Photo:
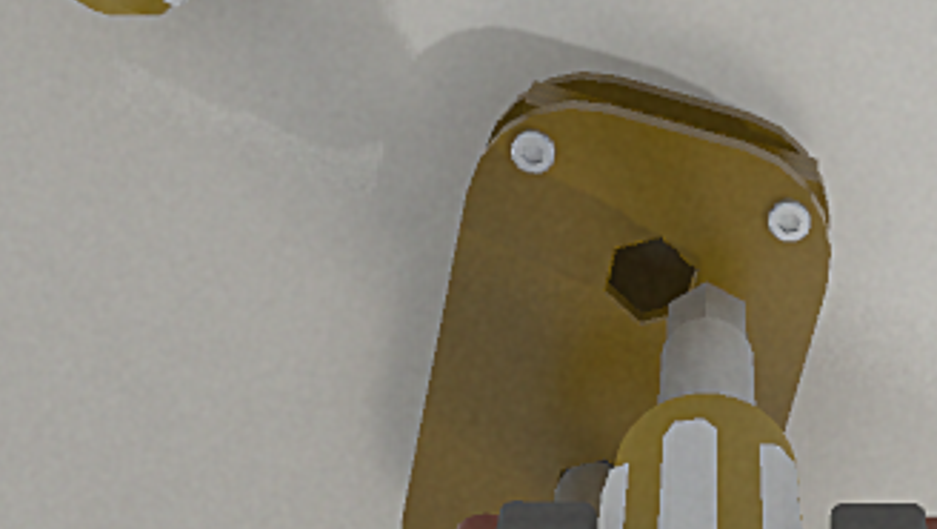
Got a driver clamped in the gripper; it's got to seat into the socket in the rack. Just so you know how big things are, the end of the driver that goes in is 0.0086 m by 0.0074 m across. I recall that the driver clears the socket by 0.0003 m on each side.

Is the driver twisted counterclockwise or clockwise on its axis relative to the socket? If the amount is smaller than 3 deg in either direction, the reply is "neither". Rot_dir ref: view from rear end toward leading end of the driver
counterclockwise
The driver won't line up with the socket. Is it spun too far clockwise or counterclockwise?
It's spun 16° too far counterclockwise.
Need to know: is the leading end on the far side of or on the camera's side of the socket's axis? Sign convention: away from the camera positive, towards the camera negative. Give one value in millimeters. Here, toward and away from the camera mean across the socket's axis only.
0.7
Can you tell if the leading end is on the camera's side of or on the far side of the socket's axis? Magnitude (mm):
0.7 mm to the far side
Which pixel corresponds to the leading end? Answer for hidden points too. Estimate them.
(707, 321)
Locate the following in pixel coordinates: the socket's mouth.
(650, 281)
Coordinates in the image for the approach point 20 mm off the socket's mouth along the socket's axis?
(635, 360)
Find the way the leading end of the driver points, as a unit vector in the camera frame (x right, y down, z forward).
[-0.08, -0.49, 0.87]
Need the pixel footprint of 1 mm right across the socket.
10.1
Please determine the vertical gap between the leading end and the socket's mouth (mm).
6.3
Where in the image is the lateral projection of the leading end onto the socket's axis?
(646, 304)
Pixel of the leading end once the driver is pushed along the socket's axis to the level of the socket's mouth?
(710, 298)
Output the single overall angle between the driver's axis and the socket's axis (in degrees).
2
